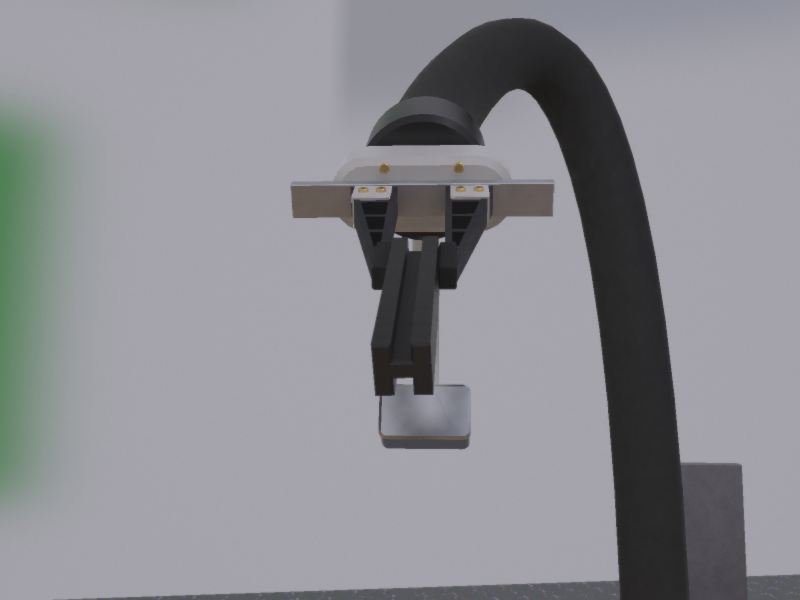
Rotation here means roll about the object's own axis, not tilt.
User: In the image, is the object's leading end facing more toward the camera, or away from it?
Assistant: Toward

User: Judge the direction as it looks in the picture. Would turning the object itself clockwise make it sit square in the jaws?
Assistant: Yes
